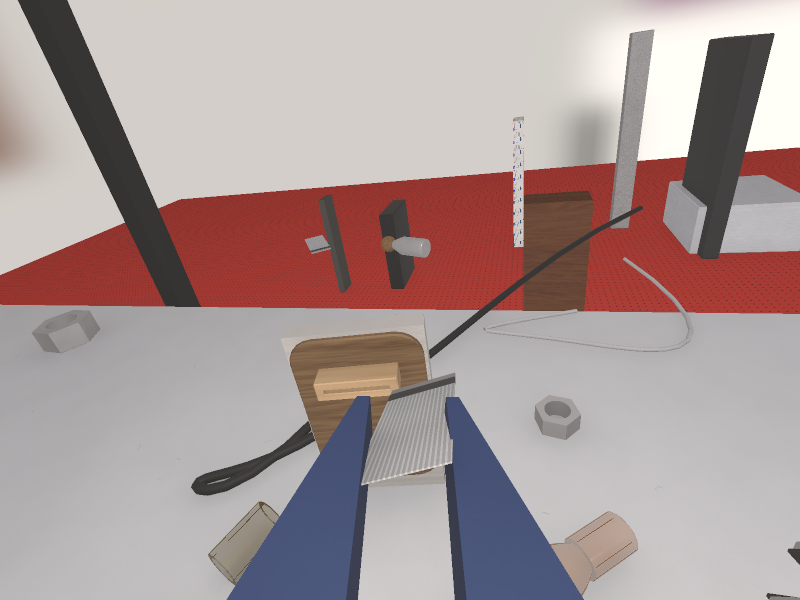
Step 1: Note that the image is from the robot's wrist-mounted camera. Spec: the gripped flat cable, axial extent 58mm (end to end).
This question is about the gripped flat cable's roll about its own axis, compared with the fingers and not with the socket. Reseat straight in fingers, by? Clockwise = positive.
+20°

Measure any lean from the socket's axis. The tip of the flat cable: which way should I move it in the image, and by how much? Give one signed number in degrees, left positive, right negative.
8°

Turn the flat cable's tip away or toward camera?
toward

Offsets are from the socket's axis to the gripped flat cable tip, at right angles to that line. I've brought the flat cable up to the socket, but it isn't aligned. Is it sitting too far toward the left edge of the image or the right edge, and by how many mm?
The right edge, 23.9 mm

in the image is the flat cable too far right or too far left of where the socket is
too far right

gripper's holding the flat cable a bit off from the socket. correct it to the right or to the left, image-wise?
to the left

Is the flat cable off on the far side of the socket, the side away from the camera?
No

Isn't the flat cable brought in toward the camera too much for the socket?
Yes

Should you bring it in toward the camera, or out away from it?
Out away from it

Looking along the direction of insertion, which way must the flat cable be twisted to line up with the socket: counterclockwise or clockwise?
clockwise

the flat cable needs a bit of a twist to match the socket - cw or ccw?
cw
